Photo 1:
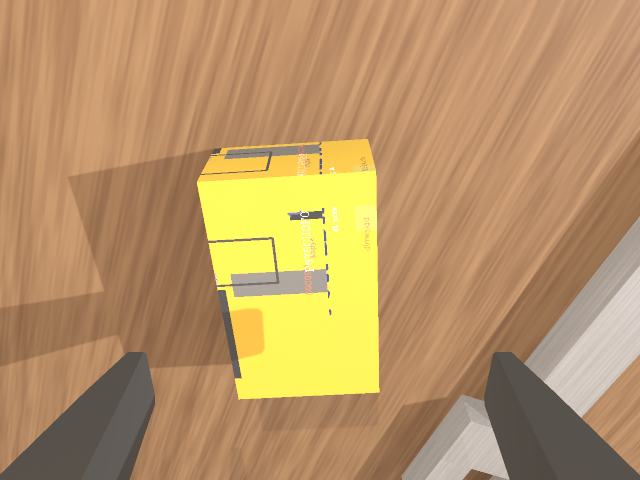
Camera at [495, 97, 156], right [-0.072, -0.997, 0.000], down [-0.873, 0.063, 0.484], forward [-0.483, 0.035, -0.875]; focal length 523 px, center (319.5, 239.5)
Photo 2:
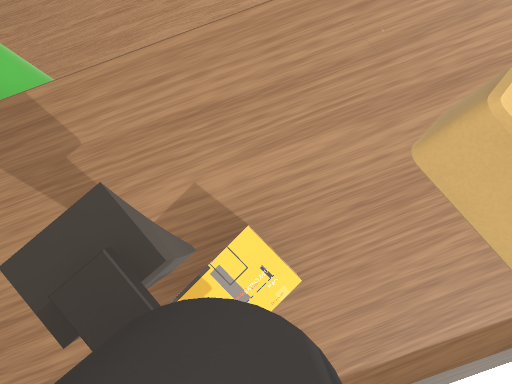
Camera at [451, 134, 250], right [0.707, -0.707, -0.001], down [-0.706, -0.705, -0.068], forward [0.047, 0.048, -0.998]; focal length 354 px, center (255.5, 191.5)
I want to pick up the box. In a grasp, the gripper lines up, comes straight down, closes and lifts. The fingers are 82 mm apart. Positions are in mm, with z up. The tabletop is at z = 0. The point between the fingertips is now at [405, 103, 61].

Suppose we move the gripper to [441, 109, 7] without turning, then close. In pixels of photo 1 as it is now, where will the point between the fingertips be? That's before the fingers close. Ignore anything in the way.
[293, 157]

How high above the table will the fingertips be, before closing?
7 mm

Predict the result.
It's held firmly, and lifts cleanly.

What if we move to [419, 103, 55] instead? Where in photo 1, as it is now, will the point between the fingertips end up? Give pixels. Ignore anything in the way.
[315, 311]

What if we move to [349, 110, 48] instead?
[311, 477]

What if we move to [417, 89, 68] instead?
[381, 349]

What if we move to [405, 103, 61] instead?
[319, 371]

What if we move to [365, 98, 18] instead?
[342, 372]

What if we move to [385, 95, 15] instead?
[350, 322]
